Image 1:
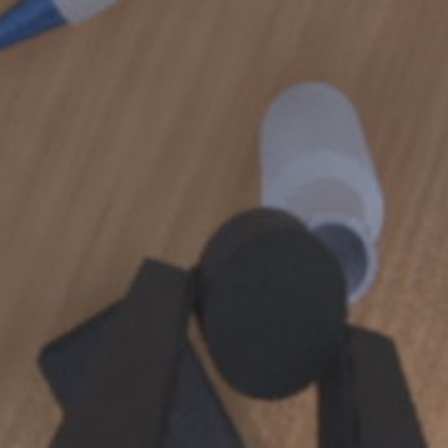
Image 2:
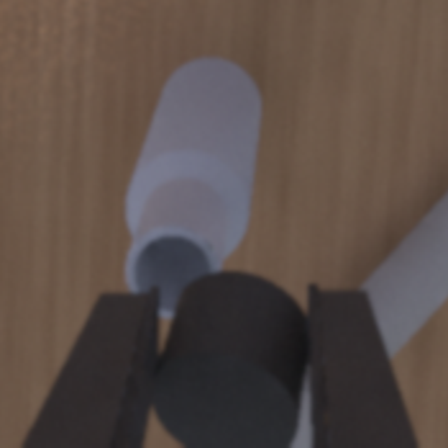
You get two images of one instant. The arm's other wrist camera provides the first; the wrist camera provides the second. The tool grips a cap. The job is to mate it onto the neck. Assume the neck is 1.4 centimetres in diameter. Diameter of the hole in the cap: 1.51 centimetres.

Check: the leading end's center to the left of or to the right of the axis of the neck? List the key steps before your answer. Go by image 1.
Leading end at (259, 283), neck at (330, 262)
Gap along the axis ≈ 10.0 mm
Pushed straight on, it lands at (258, 244)
Its miss has a component of 70.1 px to the left
Scale that way ≈ 6.71 px/mm
Offset = 70.1 / 6.71 = 10.4 mm
=> Left
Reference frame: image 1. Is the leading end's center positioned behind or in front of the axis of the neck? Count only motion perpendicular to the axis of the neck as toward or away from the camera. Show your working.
Image 1: leading end at (259, 283), neck at (330, 262)
Image 2: leading end at (243, 323), neck at (172, 273)
Let g be the gap along the axis, d the offset away from image 1's camera, and s the offset to the right in image 1
s ≈ -10.4 mm
In image 1 it looks 0.6 mm out along the axis: 0.47 g + 0.88 d + 0.06 s = 0.6
In image 2 it looks 3.6 mm out along the axis: 0.59 g - 0.65 d + 0.48 s = 3.6
Solving: g = 10.1 mm, d = -4.0 mm
=> In front
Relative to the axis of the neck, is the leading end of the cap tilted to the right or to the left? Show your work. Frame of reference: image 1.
Leading end at (259, 283)
10 mm back along its center line: (276, 309)
If it were straight, that would be at (259, 329)
The difference has a component of 18.1 px to the right
At about 7.95 px/mm, that's 18.1 / 7.95 = 2.3 mm
Its rear end leans asin(2.3 / 10) = 13° that way, so its leading end points to the left
=> Left
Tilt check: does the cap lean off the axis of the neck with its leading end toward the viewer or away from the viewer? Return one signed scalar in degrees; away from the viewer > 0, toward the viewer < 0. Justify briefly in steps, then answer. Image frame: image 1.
Leading end at (259, 283)
10 mm back along its center line: (276, 309)
If it were straight, that would be at (259, 329)
The difference has a component of 14.6 px toward the viewer
At about 8.31 px/mm, that's 14.6 / 8.31 = 1.8 mm
Its rear end leans asin(1.8 / 10) = 10° that way, so its leading end points away from the viewer
=> 10
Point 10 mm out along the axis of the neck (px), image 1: (336, 302)
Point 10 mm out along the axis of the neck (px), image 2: (160, 325)
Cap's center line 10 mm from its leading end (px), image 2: (225, 401)
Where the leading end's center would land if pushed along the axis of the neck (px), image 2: (248, 271)
